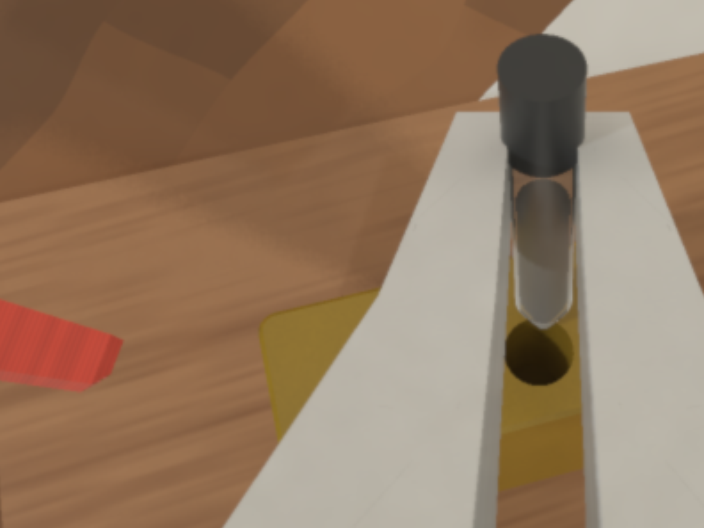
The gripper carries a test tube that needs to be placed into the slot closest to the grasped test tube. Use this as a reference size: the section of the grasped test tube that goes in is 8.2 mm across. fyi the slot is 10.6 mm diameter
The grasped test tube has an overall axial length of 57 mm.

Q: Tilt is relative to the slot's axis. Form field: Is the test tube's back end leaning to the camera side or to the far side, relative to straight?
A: The back end leans 10° to the far side.
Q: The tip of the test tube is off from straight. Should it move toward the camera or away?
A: away
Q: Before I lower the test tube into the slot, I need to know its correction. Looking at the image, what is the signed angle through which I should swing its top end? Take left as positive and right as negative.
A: -6°
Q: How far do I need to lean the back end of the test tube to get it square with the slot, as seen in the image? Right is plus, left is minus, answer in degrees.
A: 6°
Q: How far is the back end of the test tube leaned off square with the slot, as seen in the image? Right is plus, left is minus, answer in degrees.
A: -6°
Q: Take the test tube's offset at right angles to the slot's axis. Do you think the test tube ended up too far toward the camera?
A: No
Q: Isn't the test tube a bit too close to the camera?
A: No
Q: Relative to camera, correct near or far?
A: Near
